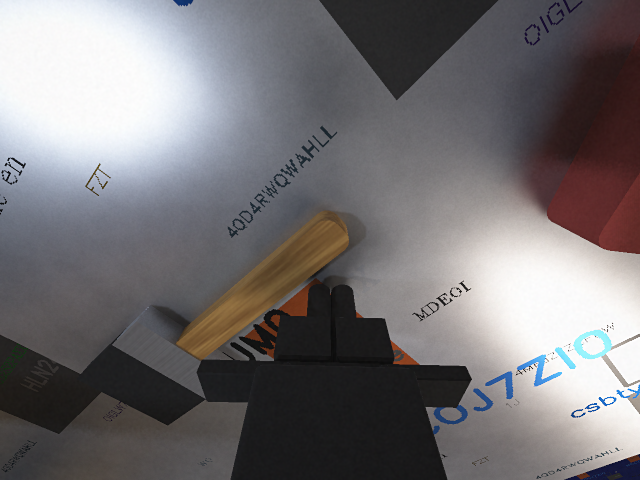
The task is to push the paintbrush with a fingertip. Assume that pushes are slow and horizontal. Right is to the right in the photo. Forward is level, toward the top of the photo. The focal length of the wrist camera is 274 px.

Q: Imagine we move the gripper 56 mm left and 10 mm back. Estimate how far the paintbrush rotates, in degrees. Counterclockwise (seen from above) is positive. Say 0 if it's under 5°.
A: 17

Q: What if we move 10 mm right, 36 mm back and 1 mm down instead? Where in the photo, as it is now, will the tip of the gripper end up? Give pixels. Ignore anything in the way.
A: (346, 346)

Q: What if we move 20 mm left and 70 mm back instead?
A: (296, 385)

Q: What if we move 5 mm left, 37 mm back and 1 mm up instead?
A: (321, 350)
